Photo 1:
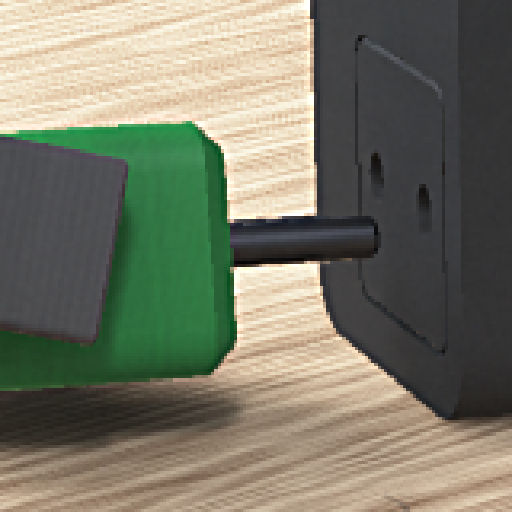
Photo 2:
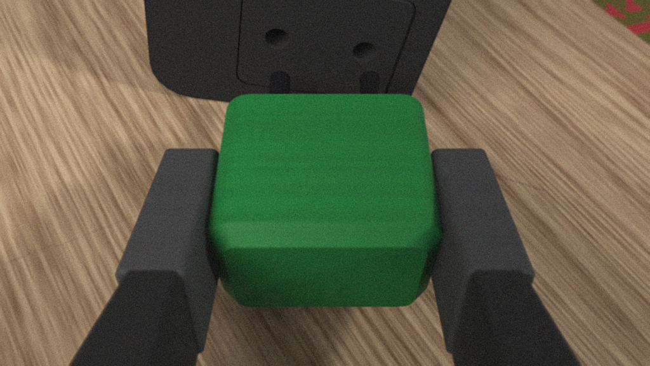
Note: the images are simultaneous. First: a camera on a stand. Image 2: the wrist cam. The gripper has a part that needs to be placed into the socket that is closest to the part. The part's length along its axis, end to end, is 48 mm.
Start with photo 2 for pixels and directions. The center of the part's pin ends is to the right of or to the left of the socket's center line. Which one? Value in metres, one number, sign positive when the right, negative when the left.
0.0008

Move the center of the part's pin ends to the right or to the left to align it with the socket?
left

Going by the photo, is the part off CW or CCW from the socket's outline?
It's off 10° CCW.

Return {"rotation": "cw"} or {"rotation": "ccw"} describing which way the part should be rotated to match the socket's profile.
{"rotation": "cw"}

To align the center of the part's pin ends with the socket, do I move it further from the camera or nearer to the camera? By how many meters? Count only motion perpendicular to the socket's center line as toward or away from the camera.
0.0039 m nearer
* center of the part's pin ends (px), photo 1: (352, 235)
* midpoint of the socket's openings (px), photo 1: (400, 193)
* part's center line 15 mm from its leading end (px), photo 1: (208, 245)
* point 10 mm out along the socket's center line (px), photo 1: (304, 200)
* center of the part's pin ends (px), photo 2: (324, 77)
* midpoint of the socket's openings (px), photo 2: (321, 45)
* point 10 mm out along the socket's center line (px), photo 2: (321, 77)
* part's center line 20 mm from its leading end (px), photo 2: (324, 147)
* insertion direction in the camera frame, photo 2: [0.00, -0.79, 0.61]
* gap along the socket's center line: 0.0055 m
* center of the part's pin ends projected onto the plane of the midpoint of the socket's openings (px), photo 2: (324, 60)
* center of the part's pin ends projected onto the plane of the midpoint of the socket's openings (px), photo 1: (404, 232)
